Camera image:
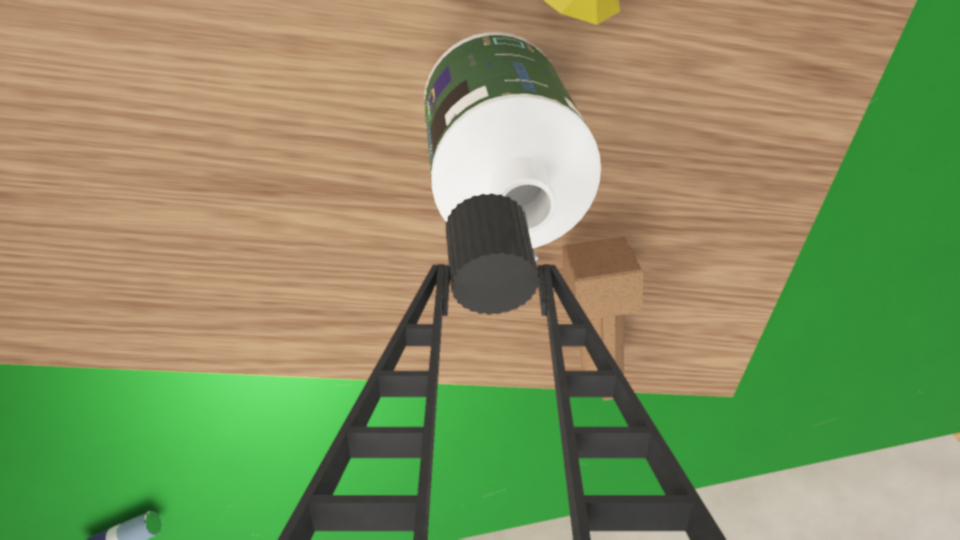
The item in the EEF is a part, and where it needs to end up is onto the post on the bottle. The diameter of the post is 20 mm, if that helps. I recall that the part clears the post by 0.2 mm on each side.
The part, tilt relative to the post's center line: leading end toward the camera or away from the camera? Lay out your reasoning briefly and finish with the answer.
Leading end at (485, 224)
20 mm back along its center line: (493, 272)
If it were straight, that would be at (493, 261)
The difference has a component of 11.4 px away from the camera
At about 2.98 px/mm, that's 11.4 / 2.98 = 3.8 mm
Its back end leans asin(3.8 / 20) = 11° that way, so its leading end points toward the camera
Answer: Toward
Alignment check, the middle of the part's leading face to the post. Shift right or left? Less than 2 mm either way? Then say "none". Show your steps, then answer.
Leading end at (485, 224), post at (525, 207)
Gap along the axis ≈ 15.0 mm
Pushed straight on, it lands at (480, 200)
Its miss has a component of 42.0 px left
Scale that way ≈ 3.15 px/mm
Offset = 42.0 / 3.15 = 13.3 mm
Answer: Right
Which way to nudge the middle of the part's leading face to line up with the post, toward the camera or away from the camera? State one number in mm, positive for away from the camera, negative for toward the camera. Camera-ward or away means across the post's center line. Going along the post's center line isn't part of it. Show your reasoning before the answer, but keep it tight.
Leading end at (485, 224), post at (525, 207)
Gap along the axis ≈ 15.0 mm
Pushed straight on, it lands at (480, 200)
Its miss has a component of 17.9 px toward the camera
Scale that way ≈ 2.74 px/mm
Offset = 17.9 / 2.74 = 6.5 mm
Answer: 6.5
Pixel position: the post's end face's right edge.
(554, 199)
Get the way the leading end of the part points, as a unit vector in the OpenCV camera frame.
[-0.10, -0.71, 0.70]
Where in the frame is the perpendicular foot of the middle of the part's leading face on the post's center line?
(533, 231)
